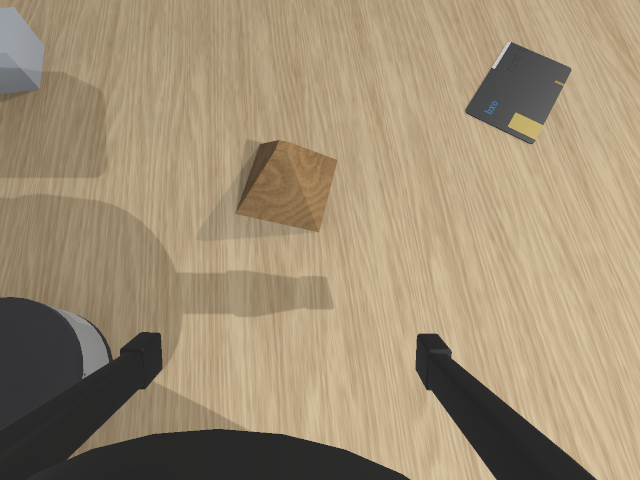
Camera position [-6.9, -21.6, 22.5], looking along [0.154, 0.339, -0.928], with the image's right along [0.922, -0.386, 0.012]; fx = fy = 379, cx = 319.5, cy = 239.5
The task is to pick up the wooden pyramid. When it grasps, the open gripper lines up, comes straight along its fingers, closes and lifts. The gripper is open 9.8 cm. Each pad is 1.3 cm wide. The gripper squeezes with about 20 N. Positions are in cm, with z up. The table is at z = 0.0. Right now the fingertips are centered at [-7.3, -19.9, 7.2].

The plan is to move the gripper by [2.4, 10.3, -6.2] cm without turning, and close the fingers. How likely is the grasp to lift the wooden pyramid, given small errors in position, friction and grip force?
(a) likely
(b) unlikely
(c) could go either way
b
